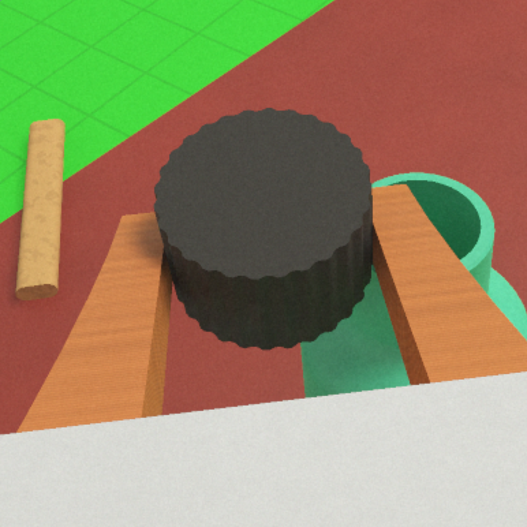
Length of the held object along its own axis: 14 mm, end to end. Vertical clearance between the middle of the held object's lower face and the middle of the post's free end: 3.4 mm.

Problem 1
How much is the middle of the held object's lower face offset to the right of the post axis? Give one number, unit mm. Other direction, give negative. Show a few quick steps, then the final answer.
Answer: Bottom at [272, 261], post at [418, 223]
Gap along the axis ≈ 3.4 mm
Pushed straight on, it lands at [274, 279]
Its miss has a component of 146.1 px to the left
Scale that way ≈ 8.08 px/mm
Offset = 146.1 / 8.08 = 18.1 mm
Final answer: -18.1
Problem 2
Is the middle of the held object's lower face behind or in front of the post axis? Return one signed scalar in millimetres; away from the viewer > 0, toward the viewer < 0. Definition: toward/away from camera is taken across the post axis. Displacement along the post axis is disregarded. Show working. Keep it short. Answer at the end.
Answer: Bottom at [272, 261], post at [418, 223]
Gap along the axis ≈ 3.4 mm
Pushed straight on, it lands at [274, 279]
Its miss has a component of 52.5 px toward the viewer
Scale that way ≈ 6.1 px/mm
Offset = 52.5 / 6.1 = 8.6 mm
Final answer: -8.6
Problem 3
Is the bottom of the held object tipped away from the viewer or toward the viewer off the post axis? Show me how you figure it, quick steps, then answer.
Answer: Bottom at [272, 261]
10 mm back along its center line: [265, 209]
If it were straight, that would be at [266, 202]
The difference has a component of 6.6 px toward the viewer
At about 6.45 px/mm, that's 6.6 / 6.45 = 1.0 mm
Its rear end leans asin(1.0 / 10) = 6° that way, so its bottom points away from the viewer
Final answer: Away
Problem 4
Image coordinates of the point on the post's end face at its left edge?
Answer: [343, 225]
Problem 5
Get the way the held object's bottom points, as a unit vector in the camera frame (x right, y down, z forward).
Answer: [0.06, 0.68, 0.73]
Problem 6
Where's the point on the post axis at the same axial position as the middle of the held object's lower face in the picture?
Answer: [419, 204]
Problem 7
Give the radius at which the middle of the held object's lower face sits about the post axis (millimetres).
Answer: 20.0
